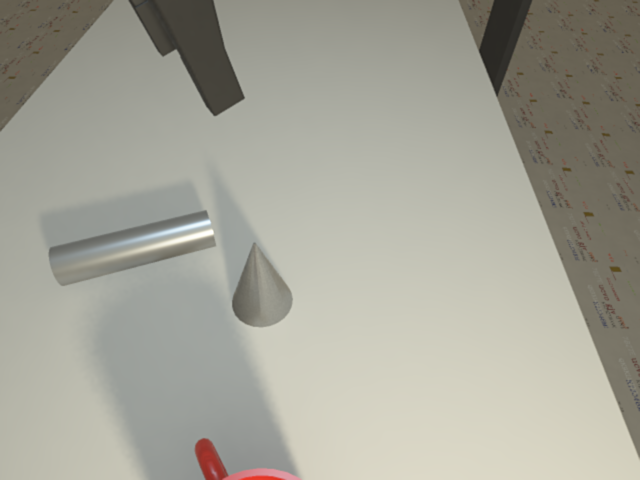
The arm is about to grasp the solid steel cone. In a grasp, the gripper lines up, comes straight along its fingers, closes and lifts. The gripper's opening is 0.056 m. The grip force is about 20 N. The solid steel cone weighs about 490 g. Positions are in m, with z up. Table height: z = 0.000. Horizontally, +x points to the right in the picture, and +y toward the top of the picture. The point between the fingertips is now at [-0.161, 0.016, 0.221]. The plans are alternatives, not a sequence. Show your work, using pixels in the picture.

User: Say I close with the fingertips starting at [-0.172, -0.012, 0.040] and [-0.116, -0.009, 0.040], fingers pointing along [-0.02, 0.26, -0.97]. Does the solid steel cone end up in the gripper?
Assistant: Open fingertips: [220, 309] and [292, 306]
Their height above the table: 0.040 m
Way in: clear.
Between the pads: nothing. They close 0.013 m to the side of it.
Answer: No.

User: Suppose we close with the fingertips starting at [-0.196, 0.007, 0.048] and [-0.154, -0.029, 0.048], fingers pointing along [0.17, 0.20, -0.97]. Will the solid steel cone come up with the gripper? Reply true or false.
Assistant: Open fingertips: [191, 282] and [240, 324]
Their height above the table: 0.048 m
Way in: clear.
Between the pads: nothing. They close 0.030 m to the side of it.
Answer: false

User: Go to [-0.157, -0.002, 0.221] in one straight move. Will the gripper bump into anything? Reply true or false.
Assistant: Path of the gripper's tip: [197, 72] to [199, 91]
Height above the table: 0.221 m to 0.221 m
Nothing is in the way.
Answer: false
